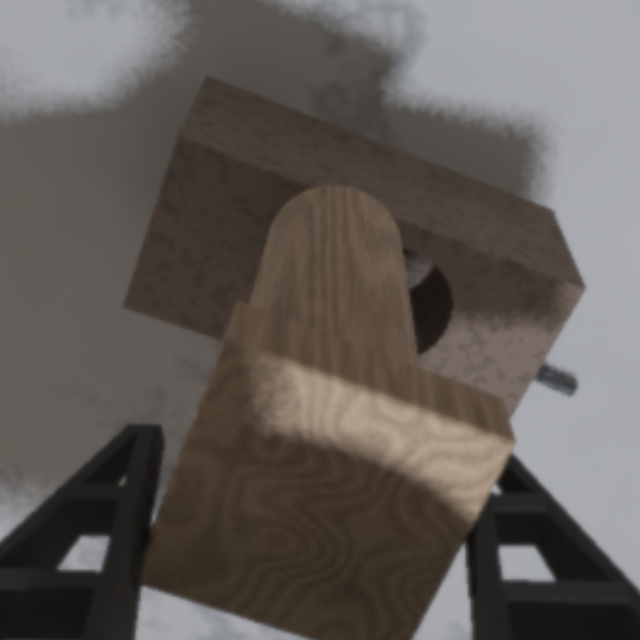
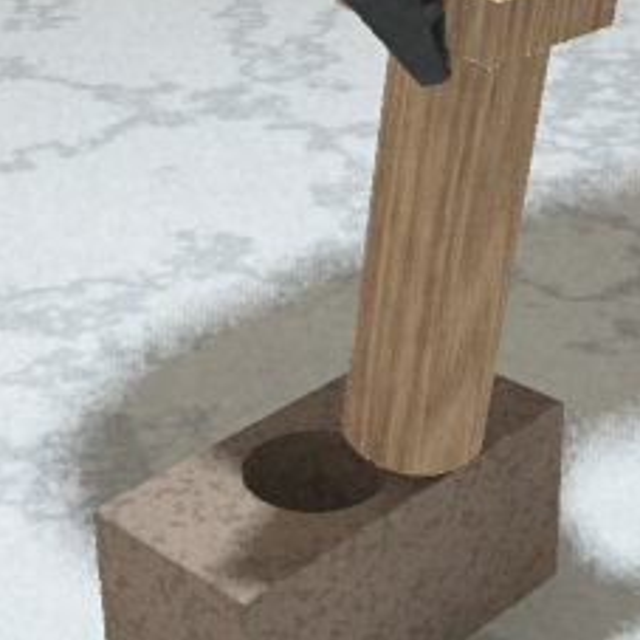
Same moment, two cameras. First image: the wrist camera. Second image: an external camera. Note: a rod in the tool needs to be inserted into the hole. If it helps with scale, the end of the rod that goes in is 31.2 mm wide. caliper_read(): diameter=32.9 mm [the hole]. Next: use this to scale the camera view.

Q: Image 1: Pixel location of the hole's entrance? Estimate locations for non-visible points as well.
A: (385, 307)
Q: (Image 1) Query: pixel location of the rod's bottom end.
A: (334, 248)
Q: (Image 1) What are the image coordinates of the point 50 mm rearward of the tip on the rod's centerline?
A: (329, 329)
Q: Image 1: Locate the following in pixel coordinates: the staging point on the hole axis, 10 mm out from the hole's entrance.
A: (386, 327)
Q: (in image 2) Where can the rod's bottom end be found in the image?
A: (411, 438)
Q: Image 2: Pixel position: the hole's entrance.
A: (315, 469)
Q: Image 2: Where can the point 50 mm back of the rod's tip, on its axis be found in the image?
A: (440, 241)
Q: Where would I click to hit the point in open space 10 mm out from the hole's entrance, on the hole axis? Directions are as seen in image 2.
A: (314, 431)
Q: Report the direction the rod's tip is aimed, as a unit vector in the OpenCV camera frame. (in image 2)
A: [-0.08, 0.87, 0.48]
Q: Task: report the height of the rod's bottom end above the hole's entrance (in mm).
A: 4.9 mm
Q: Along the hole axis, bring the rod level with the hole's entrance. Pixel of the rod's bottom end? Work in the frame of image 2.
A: (411, 457)
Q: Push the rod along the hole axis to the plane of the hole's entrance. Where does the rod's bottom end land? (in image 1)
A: (334, 239)
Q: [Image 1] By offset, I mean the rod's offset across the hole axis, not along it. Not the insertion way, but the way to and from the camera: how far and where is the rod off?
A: 18.1 mm too close to the camera
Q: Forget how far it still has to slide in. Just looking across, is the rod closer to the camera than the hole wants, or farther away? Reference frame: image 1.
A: closer
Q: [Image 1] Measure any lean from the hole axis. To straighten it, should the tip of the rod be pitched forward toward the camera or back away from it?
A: The tip should be pitched forward toward the camera.
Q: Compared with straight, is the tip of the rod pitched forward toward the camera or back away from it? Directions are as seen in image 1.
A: The tip is pitched back away from the camera.
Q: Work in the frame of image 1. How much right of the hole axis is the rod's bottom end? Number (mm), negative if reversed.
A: -12.3
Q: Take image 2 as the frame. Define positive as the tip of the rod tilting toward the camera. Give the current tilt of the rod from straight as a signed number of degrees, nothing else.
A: -3
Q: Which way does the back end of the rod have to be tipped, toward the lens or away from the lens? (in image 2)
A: Away from the lens
